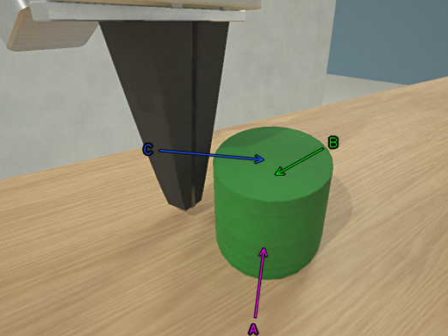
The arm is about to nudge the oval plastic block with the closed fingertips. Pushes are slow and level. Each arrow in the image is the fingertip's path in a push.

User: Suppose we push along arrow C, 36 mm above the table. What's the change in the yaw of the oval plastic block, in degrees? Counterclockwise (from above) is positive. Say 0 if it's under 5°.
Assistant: -22
